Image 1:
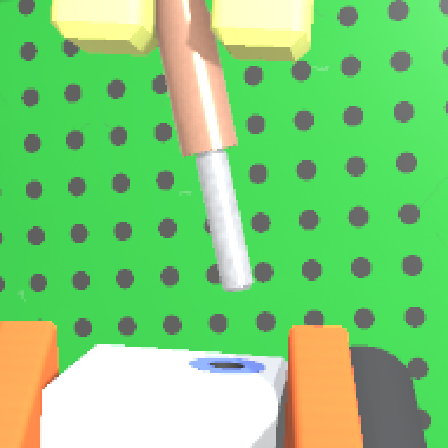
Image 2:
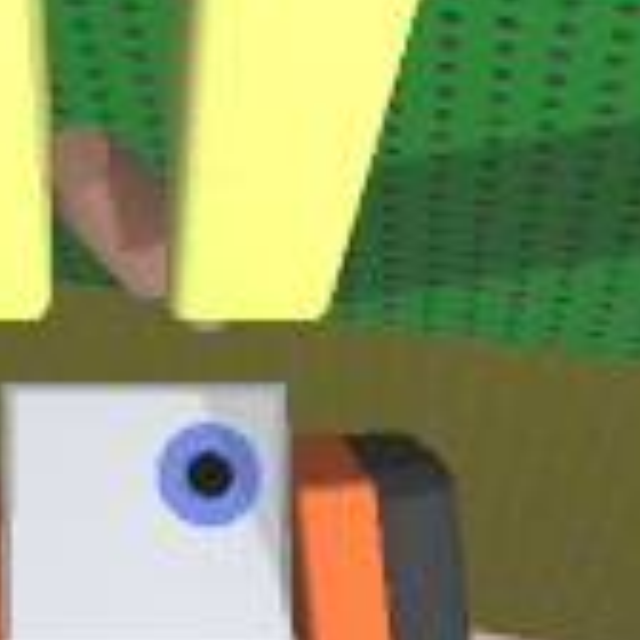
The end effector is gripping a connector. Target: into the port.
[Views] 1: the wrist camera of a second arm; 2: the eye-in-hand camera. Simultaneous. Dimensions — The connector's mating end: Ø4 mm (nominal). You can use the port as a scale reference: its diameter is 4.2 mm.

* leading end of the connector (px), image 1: [239, 290]
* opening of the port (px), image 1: [226, 365]
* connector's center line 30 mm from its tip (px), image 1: [190, 57]
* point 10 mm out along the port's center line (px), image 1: [231, 280]
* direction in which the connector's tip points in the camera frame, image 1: [0.20, 0.98, 0.04]
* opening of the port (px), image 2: [208, 475]
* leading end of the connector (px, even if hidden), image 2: [207, 310]
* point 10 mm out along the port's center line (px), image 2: [214, 453]
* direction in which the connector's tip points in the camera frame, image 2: [0.26, 0.31, 0.92]
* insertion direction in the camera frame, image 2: [0.00, 0.31, 0.95]
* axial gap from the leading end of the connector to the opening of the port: 7.2 mm
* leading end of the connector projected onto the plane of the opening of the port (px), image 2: [203, 331]
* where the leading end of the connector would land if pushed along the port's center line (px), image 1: [236, 345]
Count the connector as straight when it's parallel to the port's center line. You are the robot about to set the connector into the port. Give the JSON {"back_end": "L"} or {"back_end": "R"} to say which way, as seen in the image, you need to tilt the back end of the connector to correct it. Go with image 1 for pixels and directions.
{"back_end": "R"}
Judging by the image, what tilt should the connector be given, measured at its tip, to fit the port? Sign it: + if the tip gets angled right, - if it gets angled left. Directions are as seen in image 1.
-15°
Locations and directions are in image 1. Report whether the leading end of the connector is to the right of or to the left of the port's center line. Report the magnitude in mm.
right, 1.0 mm
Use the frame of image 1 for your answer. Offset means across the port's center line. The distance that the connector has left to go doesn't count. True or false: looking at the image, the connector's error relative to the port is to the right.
True
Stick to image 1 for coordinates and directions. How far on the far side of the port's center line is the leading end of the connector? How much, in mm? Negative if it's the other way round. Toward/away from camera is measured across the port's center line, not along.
12.8
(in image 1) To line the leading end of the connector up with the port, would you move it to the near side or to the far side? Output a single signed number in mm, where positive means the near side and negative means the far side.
12.8
